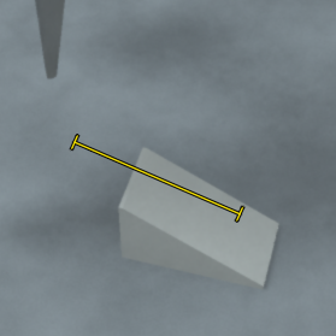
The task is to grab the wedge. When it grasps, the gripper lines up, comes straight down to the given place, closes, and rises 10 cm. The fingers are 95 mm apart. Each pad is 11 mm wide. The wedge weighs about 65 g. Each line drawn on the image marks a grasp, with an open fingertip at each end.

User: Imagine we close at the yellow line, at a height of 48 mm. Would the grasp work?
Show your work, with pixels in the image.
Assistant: Open fingertips: (74, 142) and (239, 213)
Way in: clear.
Between the pads: nothing. They close 7 mm short of it.
Answer: No
